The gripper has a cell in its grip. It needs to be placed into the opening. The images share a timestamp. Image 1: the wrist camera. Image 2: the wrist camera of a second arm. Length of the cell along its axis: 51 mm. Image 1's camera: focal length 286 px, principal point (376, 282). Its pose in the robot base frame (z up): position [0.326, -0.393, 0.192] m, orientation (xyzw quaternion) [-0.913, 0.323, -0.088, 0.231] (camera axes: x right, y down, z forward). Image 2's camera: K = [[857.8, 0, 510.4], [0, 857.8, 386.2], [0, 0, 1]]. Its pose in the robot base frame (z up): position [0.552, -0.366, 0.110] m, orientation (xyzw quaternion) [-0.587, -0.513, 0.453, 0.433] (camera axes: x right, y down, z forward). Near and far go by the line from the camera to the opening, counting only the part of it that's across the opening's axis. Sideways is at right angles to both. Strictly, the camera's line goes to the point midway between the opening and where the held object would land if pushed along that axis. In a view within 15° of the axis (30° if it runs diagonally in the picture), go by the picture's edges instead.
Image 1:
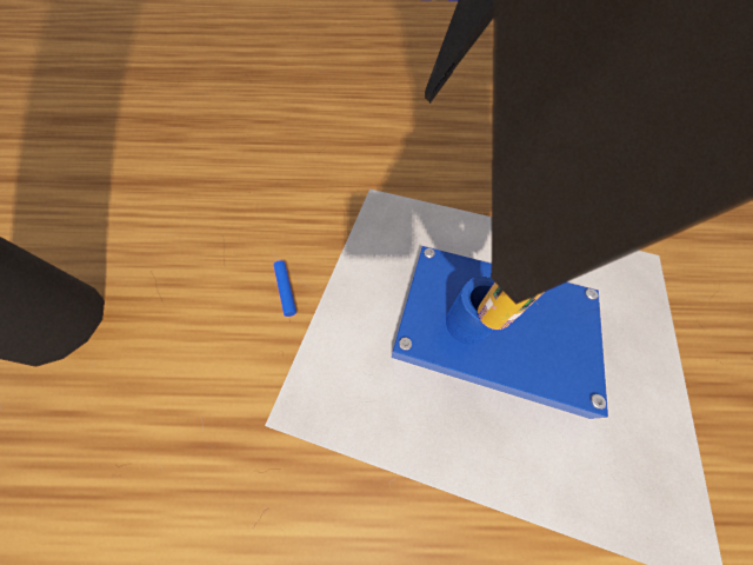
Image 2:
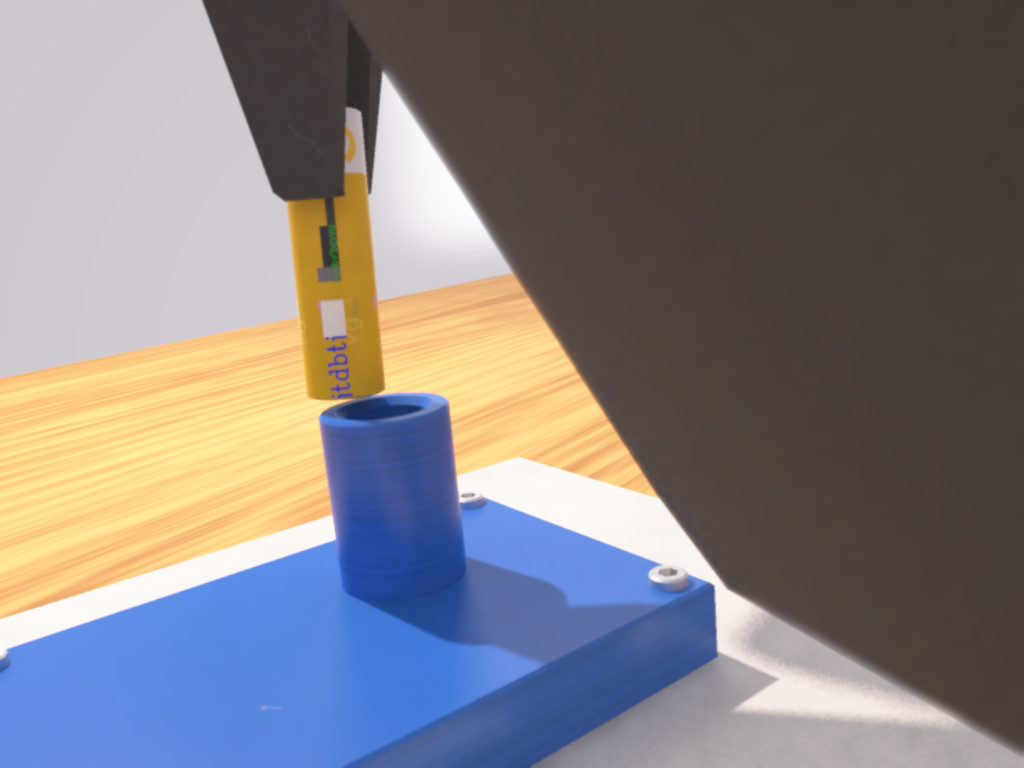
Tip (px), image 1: (494, 314)
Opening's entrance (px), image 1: (487, 298)
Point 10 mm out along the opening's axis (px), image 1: (496, 287)
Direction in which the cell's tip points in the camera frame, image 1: [0.05, 0.47, 0.88]
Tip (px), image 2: (346, 394)
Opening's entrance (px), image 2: (384, 407)
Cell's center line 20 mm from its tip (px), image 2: (336, 284)
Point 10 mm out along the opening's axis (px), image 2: (377, 352)
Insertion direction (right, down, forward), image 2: [0.09, 0.97, 0.21]
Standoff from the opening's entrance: 2.1 mm
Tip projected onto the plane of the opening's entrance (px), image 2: (348, 404)
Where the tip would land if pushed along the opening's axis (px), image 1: (492, 315)
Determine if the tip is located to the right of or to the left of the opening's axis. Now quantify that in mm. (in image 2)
Left, 6.3 mm
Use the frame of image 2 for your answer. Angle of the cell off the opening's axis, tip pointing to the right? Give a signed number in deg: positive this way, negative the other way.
-1.9
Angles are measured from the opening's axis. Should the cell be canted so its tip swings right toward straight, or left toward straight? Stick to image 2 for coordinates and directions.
Right
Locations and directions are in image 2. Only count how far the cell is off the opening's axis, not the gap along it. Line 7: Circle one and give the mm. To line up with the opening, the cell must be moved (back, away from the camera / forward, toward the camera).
Forward, toward the camera, 5.7 mm
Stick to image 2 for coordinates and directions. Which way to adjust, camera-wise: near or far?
Near.
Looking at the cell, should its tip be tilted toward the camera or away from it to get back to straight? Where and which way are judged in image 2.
away
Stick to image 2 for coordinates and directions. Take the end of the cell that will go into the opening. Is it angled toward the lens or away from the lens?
Toward the lens
